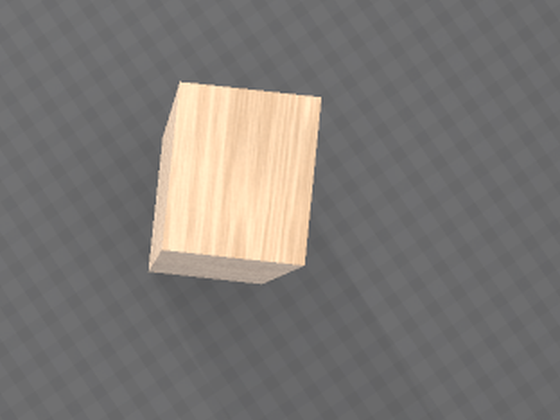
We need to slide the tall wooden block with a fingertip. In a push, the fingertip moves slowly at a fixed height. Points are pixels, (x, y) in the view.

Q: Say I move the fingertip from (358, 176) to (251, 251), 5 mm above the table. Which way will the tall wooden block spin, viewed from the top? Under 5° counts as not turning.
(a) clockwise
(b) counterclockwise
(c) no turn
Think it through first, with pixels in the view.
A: In the view, it goes mostly left.
The center of mass is at (225, 194). Projected to the push's height, it's at (213, 209).
The push's line passes below the center of mass.
Pushing left, below the center of mass, turns it clockwise.
Answer: a
